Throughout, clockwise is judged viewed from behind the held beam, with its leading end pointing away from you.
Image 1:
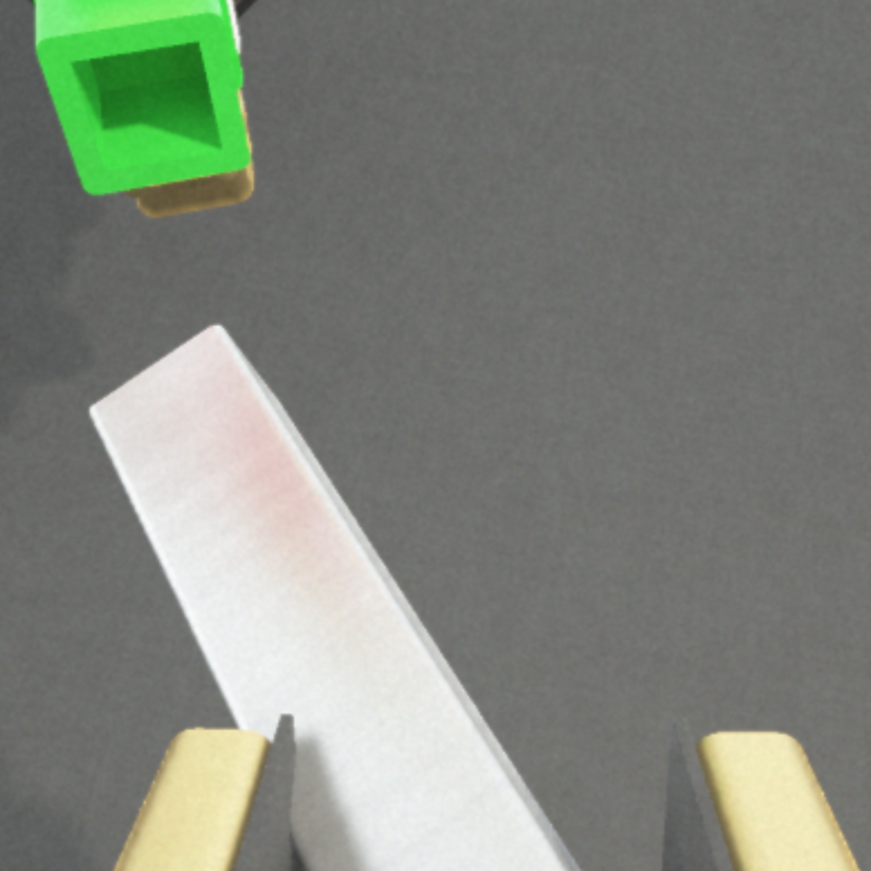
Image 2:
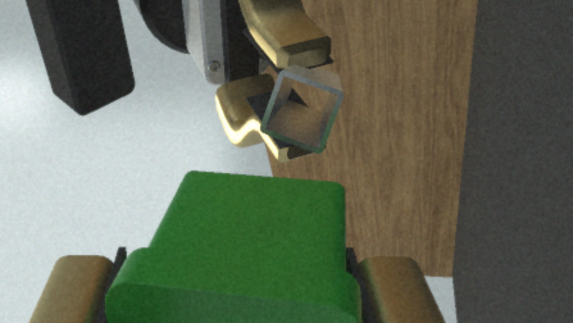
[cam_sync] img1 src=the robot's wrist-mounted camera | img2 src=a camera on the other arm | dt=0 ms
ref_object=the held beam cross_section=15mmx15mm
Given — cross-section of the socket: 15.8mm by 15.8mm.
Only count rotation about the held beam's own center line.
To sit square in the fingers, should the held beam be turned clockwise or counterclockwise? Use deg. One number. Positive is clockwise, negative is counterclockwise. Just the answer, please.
17.2
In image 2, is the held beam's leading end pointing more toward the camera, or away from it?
Toward
